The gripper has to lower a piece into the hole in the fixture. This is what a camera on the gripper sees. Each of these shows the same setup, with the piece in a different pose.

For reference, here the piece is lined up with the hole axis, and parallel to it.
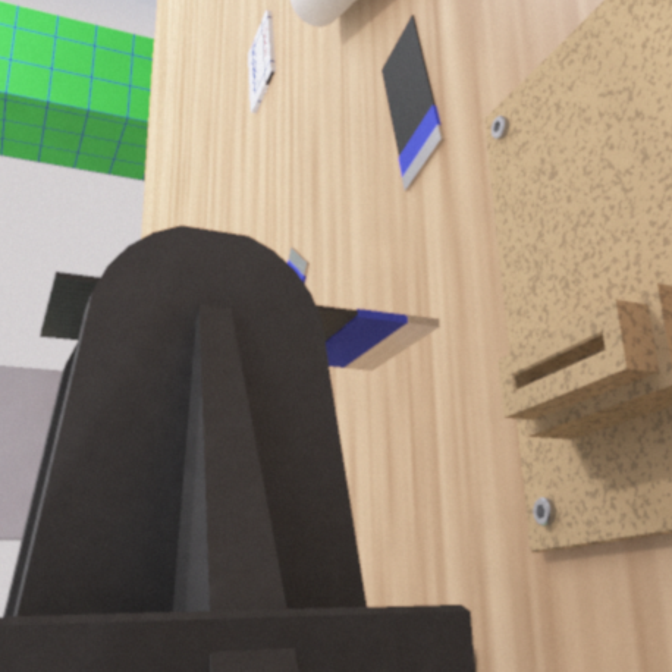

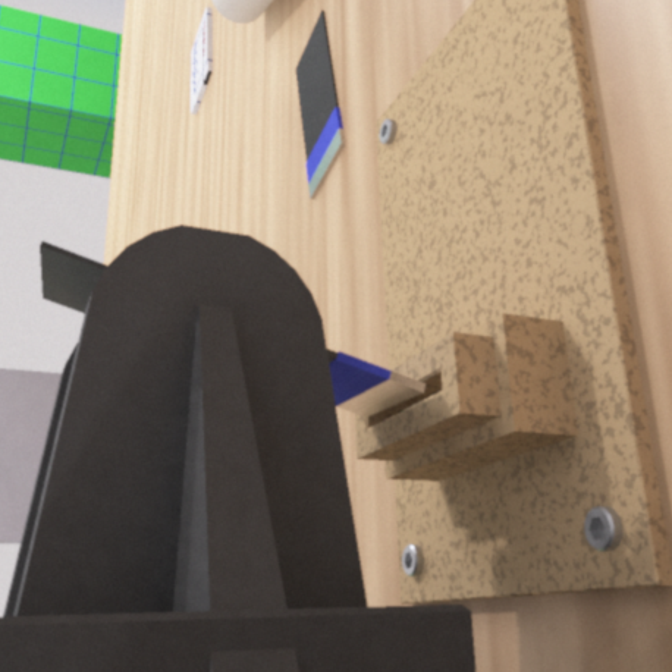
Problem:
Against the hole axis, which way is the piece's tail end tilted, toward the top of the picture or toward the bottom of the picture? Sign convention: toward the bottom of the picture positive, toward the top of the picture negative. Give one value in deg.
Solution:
-15
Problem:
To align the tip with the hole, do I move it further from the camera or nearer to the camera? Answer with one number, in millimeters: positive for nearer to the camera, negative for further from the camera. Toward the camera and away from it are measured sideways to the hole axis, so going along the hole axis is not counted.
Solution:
-0.3
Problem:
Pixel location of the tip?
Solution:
[393, 401]
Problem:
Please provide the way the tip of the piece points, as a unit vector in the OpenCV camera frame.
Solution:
[0.91, 0.36, 0.22]

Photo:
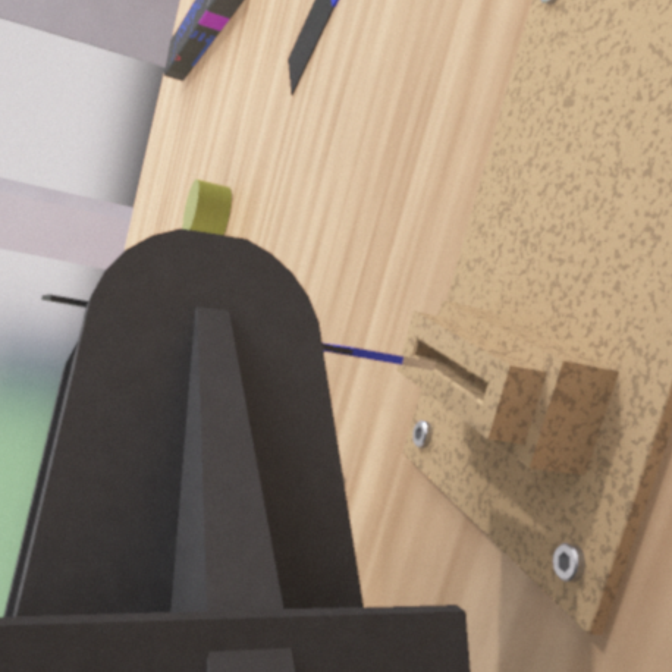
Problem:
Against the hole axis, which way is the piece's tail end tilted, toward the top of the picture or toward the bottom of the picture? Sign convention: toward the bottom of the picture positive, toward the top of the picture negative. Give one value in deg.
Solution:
0
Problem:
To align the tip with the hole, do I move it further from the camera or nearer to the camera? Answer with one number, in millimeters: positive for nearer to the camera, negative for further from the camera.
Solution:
-0.1
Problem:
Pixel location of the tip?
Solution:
[399, 360]
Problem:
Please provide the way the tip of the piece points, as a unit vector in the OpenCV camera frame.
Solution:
[0.90, 0.18, 0.39]

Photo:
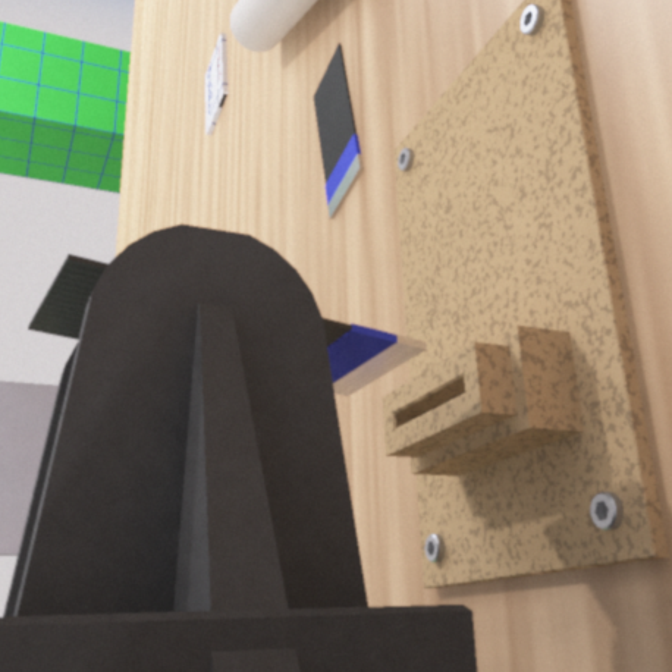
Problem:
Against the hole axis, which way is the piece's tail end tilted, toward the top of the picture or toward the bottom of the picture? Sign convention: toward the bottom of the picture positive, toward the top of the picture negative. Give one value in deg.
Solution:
-6
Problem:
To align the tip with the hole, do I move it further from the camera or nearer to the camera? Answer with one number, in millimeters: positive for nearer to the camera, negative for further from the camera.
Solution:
-3.4
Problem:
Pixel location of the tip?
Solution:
[384, 370]
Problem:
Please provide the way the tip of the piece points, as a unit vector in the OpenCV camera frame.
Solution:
[0.86, 0.22, 0.46]

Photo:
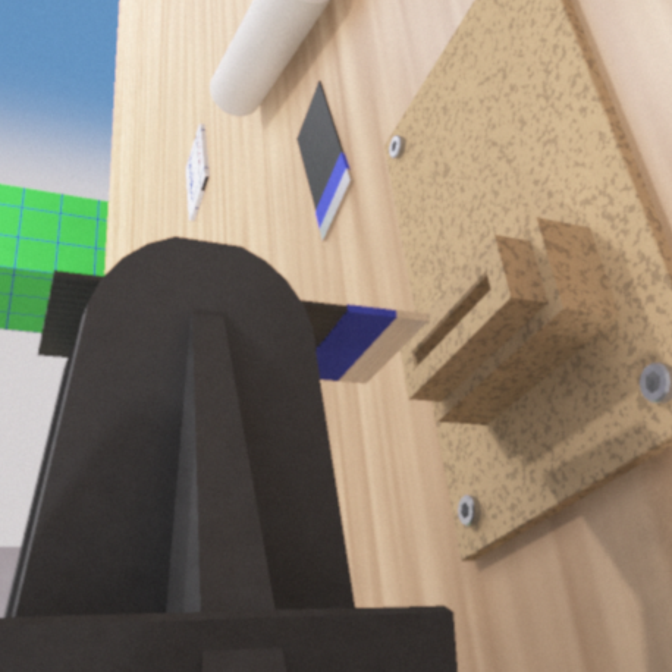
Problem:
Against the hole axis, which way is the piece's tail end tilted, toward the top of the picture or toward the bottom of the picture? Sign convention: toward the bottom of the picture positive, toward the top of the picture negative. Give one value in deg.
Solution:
0
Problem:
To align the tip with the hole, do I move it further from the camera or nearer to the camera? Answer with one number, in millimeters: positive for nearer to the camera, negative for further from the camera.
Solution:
2.0
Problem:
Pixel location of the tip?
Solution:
[394, 351]
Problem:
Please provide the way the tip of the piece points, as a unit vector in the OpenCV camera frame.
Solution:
[0.92, 0.11, 0.39]

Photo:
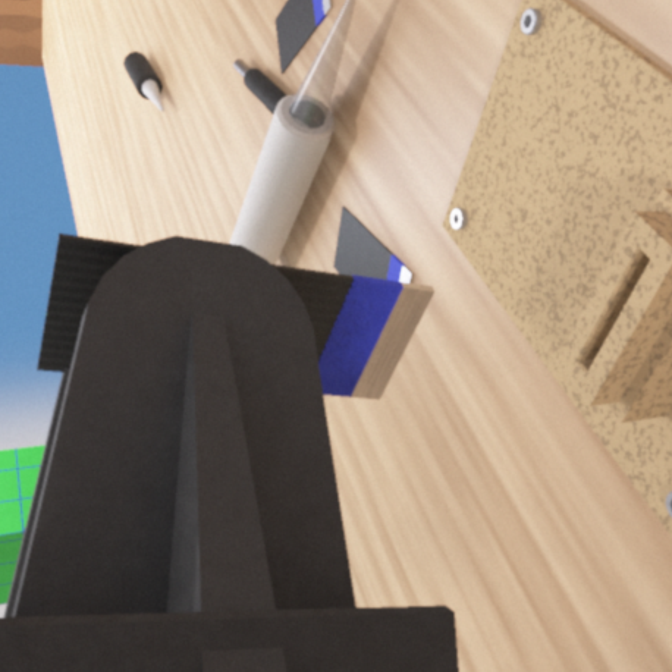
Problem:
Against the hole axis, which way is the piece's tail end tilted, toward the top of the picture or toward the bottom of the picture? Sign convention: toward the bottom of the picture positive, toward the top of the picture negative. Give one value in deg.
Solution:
-10
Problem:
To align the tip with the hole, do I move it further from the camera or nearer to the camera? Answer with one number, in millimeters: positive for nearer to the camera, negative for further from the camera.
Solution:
5.6
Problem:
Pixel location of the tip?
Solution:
[404, 345]
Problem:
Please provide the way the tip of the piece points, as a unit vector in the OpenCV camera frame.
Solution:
[0.91, 0.11, 0.39]

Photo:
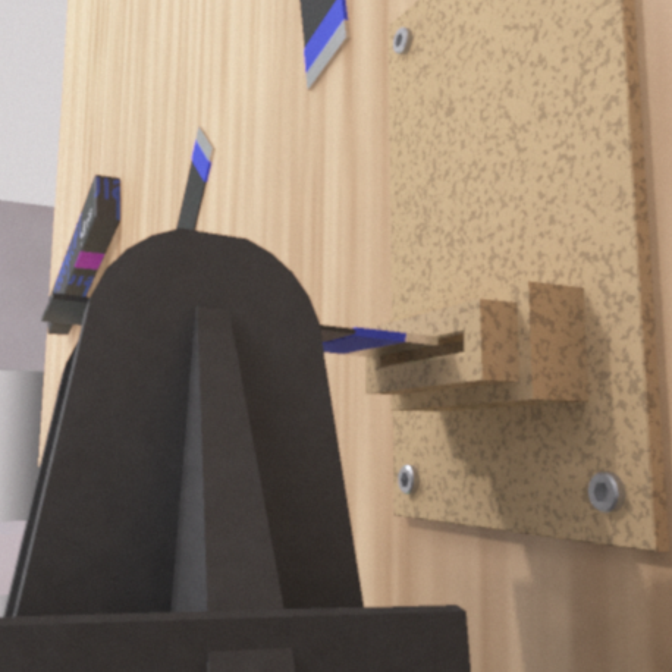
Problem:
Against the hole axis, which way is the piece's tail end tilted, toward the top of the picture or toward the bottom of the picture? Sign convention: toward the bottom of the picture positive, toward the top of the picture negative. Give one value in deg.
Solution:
-2
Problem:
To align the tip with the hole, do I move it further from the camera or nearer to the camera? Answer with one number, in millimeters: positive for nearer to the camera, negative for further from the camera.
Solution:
2.2
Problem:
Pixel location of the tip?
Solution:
[401, 347]
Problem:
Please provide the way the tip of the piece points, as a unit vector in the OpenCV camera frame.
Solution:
[0.91, 0.11, 0.39]

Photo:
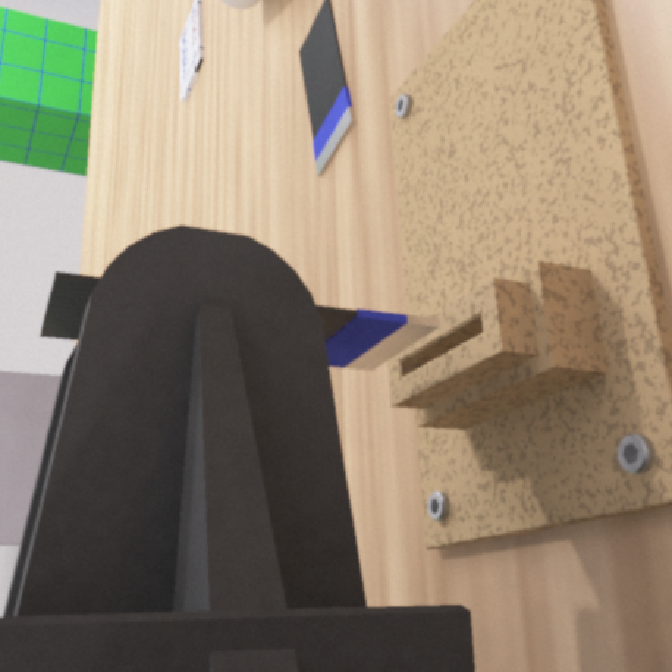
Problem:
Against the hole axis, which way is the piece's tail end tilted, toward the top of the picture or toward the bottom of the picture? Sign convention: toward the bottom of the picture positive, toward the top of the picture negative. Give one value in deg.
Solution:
0
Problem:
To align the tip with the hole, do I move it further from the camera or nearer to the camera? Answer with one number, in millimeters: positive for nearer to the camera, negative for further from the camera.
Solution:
-0.2
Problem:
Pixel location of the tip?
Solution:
[403, 346]
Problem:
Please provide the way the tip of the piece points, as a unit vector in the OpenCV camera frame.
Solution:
[0.91, 0.11, 0.39]
